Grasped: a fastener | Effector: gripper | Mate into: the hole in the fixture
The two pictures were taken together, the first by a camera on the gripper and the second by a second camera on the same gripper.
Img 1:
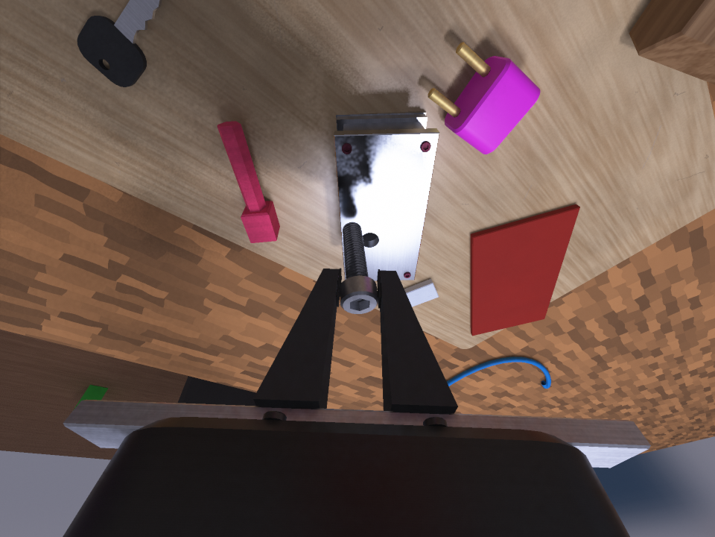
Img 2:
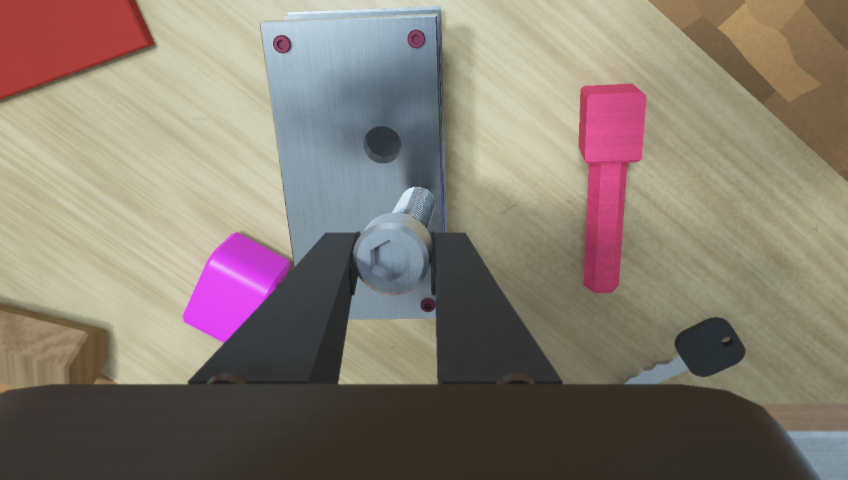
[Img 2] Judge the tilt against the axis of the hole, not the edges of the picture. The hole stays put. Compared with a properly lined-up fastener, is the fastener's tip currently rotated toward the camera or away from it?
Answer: The tip is rotated 4.9° away from the camera.
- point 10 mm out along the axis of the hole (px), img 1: (370, 251)
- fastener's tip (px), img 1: (351, 229)
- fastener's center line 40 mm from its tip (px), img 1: (358, 291)
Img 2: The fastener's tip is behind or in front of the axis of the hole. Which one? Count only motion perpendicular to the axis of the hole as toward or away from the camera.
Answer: behind
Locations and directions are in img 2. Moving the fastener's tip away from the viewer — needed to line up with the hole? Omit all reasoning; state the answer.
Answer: no
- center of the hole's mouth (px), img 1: (369, 240)
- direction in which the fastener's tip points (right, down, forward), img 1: [-0.08, -0.74, 0.66]
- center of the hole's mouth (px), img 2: (382, 145)
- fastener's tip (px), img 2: (418, 203)
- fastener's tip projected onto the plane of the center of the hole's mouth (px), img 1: (352, 219)
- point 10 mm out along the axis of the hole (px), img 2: (378, 155)
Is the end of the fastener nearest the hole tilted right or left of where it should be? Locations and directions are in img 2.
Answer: right
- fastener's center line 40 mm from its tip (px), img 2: (394, 251)
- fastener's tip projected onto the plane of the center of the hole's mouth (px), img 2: (419, 192)
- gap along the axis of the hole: 9 mm
